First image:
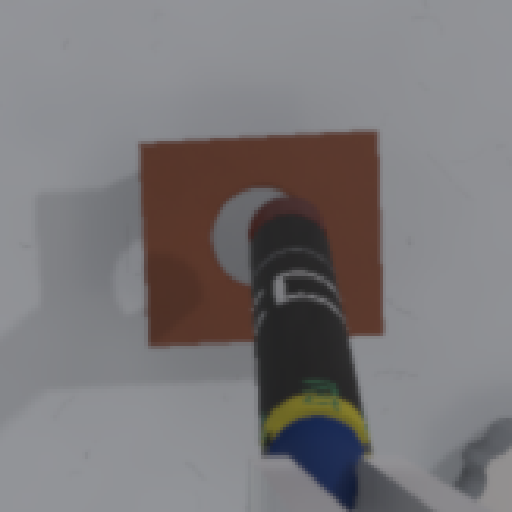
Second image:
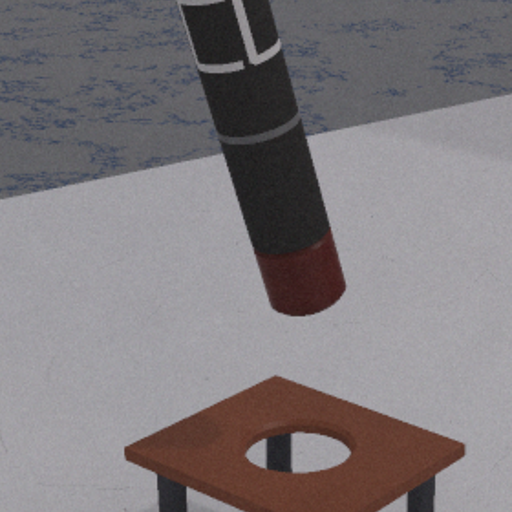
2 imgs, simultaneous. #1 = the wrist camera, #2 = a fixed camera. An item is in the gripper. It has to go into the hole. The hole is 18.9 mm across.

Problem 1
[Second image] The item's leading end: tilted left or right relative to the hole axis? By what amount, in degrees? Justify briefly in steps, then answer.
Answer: Leading end at (309, 298)
30 mm back along its center line: (262, 137)
If it were straight, that would be at (308, 124)
The difference has a component of 45.5 px left
At about 6.35 px/mm, that's 45.5 / 6.35 = 7.2 mm
Its tail end leans asin(7.2 / 30) = 14° that way, so its leading end points right
Answer: 14° right

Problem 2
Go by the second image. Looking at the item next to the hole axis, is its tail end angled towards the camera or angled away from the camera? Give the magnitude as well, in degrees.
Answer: 8° towards
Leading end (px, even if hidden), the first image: (286, 230)
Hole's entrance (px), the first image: (262, 237)
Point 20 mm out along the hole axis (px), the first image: (274, 240)
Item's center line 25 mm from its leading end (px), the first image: (292, 275)
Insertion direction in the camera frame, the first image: [0.03, -0.12, 0.99]
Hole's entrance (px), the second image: (298, 444)
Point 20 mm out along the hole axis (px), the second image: (297, 341)
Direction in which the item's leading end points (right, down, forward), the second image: [0.18, 0.81, 0.56]
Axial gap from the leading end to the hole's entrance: 27.7 mm
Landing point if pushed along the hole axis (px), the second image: (310, 443)
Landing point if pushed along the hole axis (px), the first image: (268, 227)
